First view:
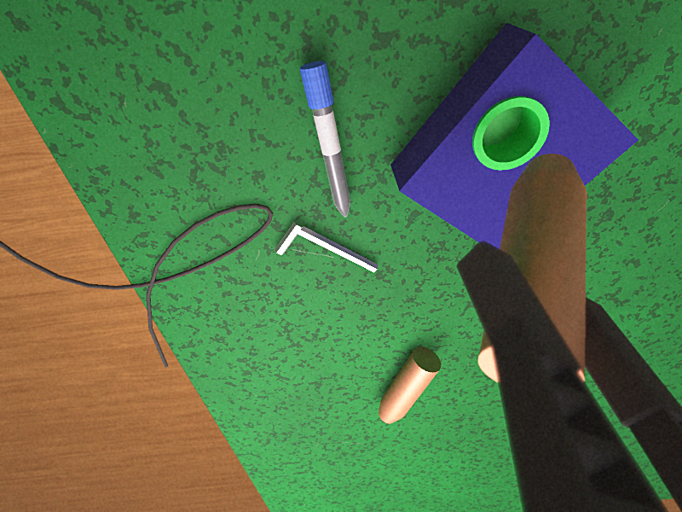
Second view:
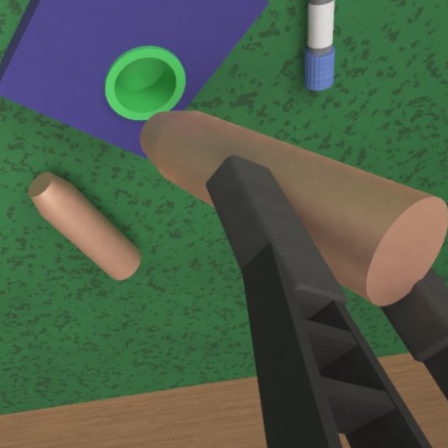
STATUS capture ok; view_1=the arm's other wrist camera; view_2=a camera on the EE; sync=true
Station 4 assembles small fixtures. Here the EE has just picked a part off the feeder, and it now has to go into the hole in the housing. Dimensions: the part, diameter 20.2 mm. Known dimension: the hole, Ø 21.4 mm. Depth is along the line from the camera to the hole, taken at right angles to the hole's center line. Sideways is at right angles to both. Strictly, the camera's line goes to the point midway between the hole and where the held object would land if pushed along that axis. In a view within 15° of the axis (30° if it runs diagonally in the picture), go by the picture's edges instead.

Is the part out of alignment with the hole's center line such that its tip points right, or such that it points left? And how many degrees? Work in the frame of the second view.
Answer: Left, 27°
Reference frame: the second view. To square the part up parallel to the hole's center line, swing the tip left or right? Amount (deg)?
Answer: Right, 27°
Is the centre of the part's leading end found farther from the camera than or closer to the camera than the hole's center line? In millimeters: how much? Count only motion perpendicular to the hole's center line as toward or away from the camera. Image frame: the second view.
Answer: Closer, 0.5 mm
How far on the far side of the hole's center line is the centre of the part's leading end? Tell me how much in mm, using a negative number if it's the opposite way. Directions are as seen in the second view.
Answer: -0.5
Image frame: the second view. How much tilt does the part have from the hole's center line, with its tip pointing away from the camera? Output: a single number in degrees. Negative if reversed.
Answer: 6
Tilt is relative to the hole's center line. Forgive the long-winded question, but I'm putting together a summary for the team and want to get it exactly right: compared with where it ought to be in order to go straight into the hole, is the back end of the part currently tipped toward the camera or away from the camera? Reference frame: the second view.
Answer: Toward
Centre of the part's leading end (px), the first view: (549, 172)
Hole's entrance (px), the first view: (511, 136)
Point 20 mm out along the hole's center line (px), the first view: (534, 158)
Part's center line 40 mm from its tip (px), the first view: (539, 266)
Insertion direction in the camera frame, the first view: [-0.05, -0.62, 0.78]
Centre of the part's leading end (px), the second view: (160, 134)
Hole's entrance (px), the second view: (145, 86)
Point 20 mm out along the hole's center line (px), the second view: (155, 117)
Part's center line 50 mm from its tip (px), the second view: (306, 204)
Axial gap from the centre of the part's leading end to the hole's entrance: 29.7 mm
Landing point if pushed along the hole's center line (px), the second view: (143, 85)
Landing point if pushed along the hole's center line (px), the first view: (512, 136)
